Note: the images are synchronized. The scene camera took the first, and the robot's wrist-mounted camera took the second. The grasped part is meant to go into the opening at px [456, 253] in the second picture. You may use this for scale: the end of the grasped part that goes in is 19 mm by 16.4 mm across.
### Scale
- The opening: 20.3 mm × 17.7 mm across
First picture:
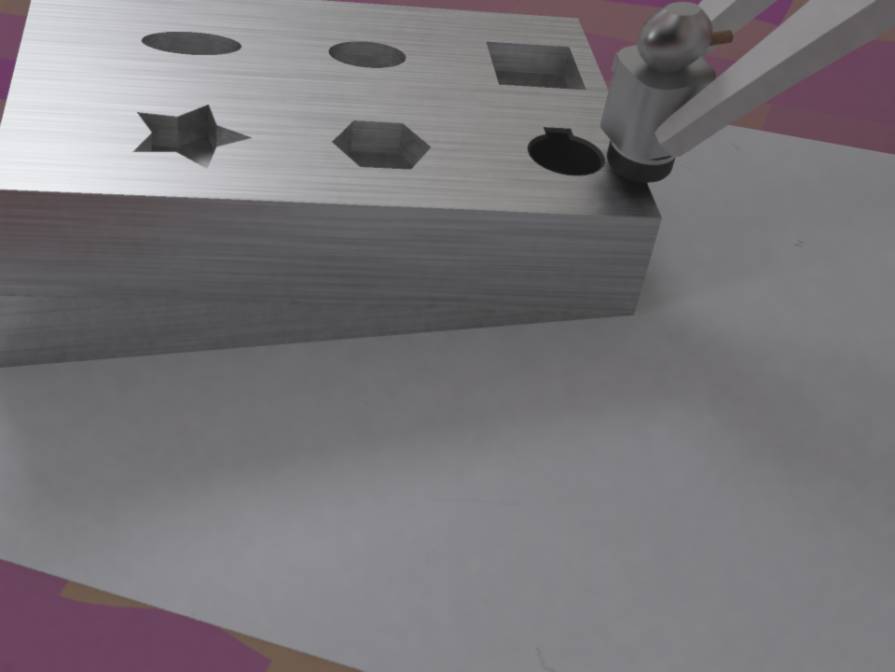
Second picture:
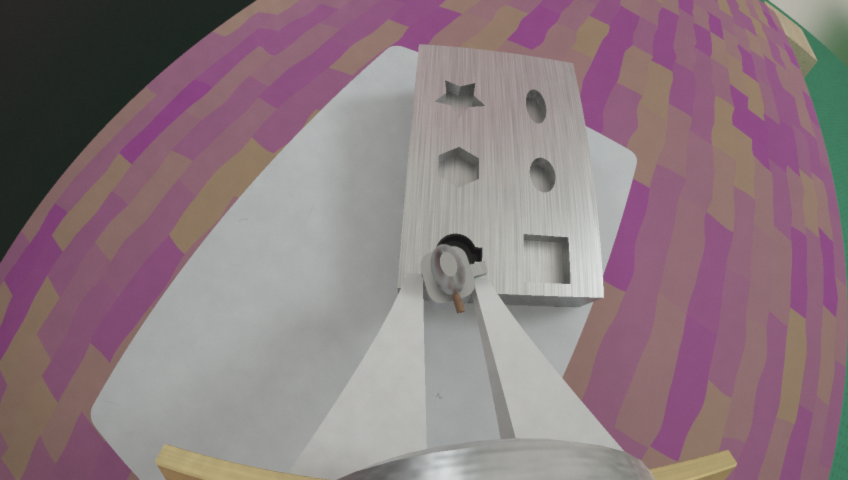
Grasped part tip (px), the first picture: [638, 163]
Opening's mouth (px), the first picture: [566, 154]
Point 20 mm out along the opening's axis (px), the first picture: [582, 81]
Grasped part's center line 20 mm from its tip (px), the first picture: [658, 94]
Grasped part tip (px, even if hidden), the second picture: [446, 289]
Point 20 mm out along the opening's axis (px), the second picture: [461, 239]
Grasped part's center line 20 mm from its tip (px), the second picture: [447, 279]
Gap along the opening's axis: 1.0 mm
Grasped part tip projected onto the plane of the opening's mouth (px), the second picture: [445, 289]
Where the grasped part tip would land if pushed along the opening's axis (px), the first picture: [637, 166]
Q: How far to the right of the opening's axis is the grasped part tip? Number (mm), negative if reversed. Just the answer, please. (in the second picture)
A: -5.1
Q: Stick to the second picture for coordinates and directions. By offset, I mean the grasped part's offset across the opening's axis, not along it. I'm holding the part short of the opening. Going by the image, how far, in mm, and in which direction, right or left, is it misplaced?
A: 5.1 mm, left
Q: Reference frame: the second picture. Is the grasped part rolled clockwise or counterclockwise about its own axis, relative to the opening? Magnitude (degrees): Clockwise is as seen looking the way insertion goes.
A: 19.6° counterclockwise
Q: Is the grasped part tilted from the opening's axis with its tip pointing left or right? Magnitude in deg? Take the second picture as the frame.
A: 4.0° right
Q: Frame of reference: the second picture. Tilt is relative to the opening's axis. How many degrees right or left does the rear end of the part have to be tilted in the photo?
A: 4.0° right.
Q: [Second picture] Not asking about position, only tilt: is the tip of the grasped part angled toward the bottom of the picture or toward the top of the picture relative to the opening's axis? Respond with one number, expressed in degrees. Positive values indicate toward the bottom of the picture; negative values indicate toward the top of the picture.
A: 0.7
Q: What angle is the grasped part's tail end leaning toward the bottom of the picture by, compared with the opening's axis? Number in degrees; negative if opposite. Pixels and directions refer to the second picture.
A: -0.7
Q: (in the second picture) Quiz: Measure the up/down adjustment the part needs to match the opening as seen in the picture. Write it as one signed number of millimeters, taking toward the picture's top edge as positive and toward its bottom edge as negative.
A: +17.1 mm
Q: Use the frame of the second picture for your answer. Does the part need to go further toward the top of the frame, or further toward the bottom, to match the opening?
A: Further toward the top
